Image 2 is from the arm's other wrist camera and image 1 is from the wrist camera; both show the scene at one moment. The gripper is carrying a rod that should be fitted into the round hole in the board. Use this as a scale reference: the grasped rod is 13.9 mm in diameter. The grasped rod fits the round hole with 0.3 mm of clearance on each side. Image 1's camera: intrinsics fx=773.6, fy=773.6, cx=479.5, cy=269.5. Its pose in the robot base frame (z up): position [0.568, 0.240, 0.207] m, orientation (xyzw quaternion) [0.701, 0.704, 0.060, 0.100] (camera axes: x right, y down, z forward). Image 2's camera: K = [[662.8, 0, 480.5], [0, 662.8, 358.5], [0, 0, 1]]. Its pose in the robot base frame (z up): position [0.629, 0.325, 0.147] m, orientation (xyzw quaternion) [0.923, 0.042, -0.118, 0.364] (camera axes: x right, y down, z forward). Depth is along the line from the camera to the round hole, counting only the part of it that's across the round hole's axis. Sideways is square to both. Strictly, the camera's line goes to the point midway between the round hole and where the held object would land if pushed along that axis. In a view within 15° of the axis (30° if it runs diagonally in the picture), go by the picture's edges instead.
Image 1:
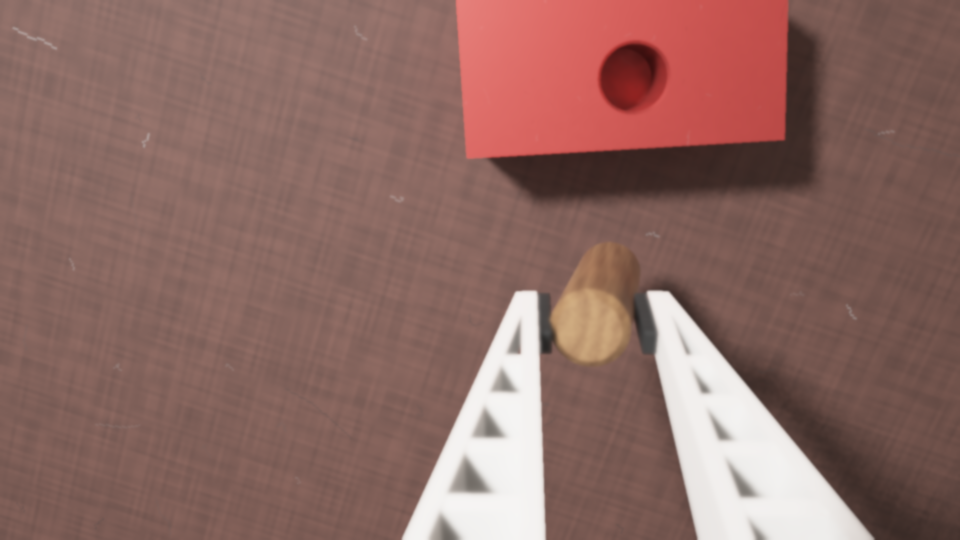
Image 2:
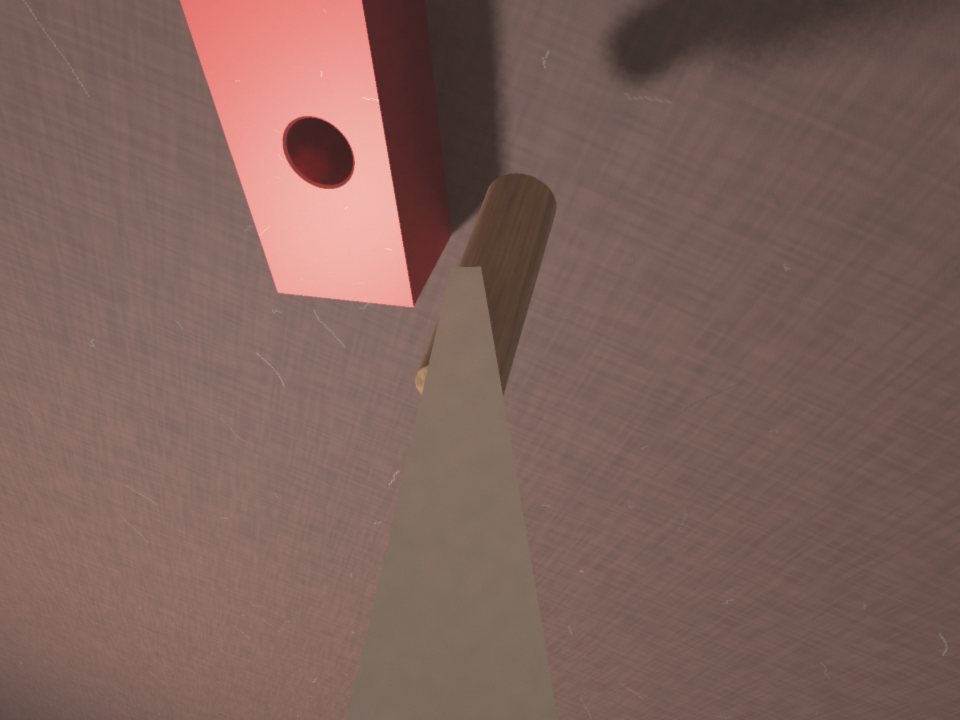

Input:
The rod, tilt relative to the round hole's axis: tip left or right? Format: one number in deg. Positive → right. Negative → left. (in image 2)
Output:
-5
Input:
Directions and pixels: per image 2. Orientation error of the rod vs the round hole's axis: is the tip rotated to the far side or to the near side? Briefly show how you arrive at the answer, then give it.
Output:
Tip at x=522, y=198
20 mm back along its center line: x=498, y=270
If it were straight, that would be at x=499, y=255
The difference has a component of 14.3 px to the far side
At about 4.7 px/mm, that's 14.3 / 4.7 = 3.0 mm
Its rear end leans asin(3.0 / 20) = 9° that way, so its tip points to the near side
So: Near side
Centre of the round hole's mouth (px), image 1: x=634, y=77
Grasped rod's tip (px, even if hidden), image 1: x=609, y=270
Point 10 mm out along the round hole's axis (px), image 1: x=640, y=76
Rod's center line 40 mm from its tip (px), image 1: x=593, y=318
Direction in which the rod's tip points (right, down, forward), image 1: [0.23, -0.21, 0.95]
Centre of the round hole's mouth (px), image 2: x=318, y=153
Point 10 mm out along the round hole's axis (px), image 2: x=296, y=176
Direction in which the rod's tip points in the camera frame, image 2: [0.25, -0.78, 0.57]
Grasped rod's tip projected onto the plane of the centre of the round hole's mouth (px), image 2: x=523, y=195
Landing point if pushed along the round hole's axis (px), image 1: x=609, y=269
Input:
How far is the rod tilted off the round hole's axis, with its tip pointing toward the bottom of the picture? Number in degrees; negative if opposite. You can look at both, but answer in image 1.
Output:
0
